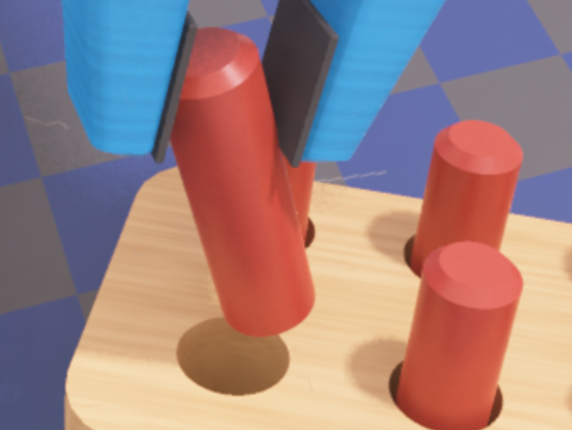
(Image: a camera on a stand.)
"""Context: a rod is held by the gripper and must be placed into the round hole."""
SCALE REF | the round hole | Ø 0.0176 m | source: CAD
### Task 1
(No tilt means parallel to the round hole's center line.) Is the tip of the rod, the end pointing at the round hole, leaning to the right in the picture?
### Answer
Yes
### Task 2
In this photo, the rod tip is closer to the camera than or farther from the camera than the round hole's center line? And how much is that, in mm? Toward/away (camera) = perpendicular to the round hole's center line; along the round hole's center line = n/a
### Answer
2.4 mm farther
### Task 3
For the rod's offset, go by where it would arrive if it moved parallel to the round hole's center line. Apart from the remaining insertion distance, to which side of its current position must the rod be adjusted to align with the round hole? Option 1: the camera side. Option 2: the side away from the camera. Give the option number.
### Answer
1
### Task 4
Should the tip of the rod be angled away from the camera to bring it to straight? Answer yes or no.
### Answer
no
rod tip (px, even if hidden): (271, 309)
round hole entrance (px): (233, 355)
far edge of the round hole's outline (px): (238, 317)
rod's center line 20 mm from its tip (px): (245, 215)
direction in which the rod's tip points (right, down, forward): [0.19, 0.74, 0.65]
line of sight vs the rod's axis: 44 degrees
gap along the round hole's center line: 8.1 mm
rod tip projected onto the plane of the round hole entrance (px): (266, 348)
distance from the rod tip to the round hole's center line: 5.5 mm
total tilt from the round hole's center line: 17 degrees
